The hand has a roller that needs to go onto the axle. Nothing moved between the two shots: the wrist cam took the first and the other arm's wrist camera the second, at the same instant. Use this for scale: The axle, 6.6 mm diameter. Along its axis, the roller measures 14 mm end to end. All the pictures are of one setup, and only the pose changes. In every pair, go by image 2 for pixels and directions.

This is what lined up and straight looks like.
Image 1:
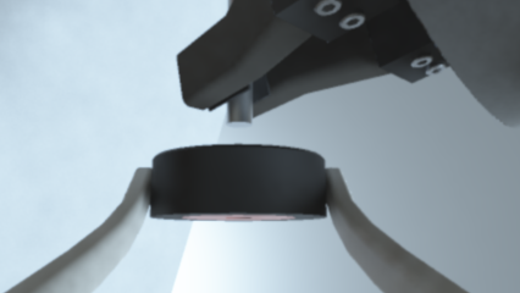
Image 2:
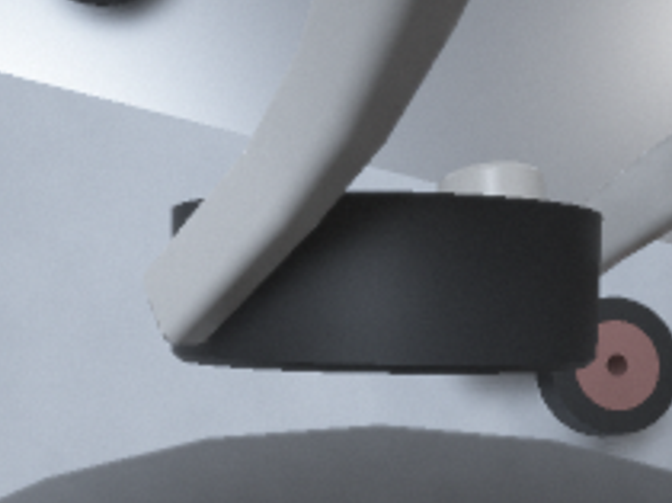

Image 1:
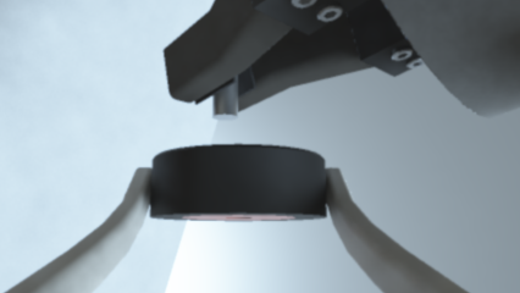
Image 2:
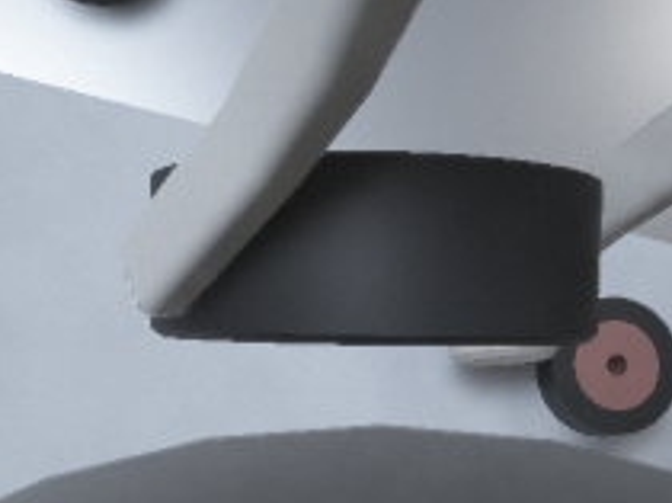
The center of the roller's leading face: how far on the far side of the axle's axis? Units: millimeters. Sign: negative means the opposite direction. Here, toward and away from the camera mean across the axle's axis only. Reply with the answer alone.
-4.1

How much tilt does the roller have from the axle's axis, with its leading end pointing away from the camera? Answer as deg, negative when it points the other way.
0
